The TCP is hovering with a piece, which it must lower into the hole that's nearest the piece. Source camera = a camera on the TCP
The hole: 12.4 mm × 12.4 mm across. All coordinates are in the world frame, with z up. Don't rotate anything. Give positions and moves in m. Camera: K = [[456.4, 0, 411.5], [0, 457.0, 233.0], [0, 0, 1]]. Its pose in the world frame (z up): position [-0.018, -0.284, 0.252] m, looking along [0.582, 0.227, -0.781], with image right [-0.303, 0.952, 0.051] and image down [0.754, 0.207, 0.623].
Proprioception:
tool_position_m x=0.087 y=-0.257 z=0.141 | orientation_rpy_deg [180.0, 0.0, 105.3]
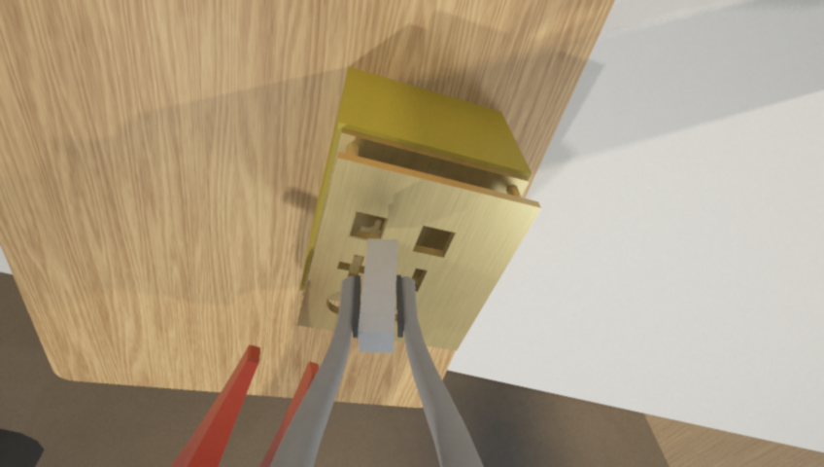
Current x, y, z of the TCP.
x=0.087 y=-0.257 z=0.141
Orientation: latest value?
[180.0, 0.0, 105.3]
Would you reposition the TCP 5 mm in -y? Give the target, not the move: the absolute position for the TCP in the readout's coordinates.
x=0.087 y=-0.262 z=0.141
